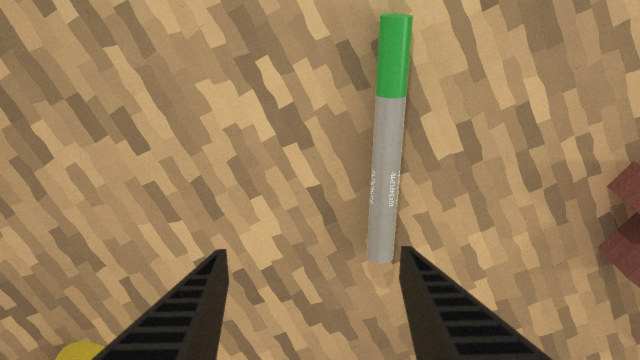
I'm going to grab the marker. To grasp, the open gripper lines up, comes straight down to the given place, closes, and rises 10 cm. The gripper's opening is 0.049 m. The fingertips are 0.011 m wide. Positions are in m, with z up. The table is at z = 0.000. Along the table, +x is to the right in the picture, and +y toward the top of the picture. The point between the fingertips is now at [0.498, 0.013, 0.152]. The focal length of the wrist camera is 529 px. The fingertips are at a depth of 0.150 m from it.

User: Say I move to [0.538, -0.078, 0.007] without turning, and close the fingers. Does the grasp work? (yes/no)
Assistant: yes
